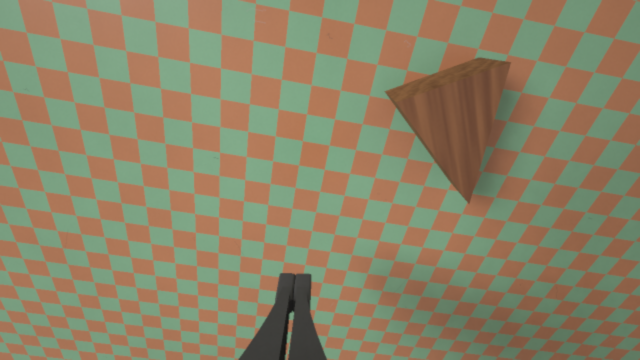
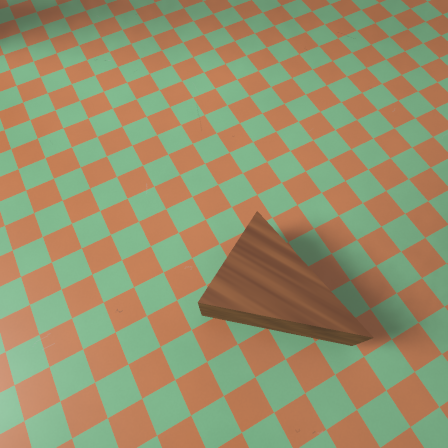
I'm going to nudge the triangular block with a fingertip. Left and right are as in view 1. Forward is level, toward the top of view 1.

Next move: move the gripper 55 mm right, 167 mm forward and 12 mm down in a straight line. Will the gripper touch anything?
No
